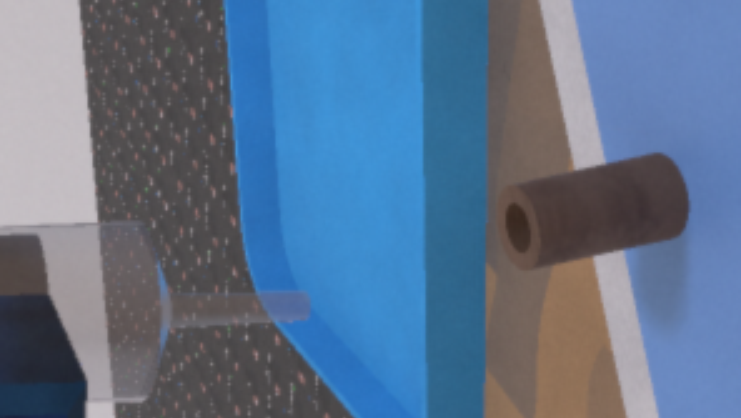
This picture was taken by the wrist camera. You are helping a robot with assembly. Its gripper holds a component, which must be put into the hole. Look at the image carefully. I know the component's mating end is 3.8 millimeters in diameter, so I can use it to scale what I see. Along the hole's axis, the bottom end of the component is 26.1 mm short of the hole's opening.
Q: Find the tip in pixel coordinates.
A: (305, 306)
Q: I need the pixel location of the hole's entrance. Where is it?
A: (517, 228)
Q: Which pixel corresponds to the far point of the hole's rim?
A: (506, 230)
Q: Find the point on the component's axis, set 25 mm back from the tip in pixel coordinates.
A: (70, 313)
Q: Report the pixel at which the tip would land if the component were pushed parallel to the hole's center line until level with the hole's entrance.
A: (552, 251)
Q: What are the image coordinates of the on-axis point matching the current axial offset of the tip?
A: (281, 280)
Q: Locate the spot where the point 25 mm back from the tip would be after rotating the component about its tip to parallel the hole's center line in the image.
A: (74, 356)
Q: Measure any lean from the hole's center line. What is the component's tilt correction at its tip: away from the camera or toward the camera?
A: The tip needs 2° toward the camera.
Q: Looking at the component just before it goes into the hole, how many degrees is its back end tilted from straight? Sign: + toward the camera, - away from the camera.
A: +2°
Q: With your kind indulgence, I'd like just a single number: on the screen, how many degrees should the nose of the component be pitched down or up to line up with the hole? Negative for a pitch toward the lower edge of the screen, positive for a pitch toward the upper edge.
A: +11°
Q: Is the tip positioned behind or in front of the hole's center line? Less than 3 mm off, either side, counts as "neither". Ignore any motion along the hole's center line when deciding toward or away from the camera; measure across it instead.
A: In front
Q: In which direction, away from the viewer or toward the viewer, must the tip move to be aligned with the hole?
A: Away
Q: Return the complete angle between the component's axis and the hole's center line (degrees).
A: 11°
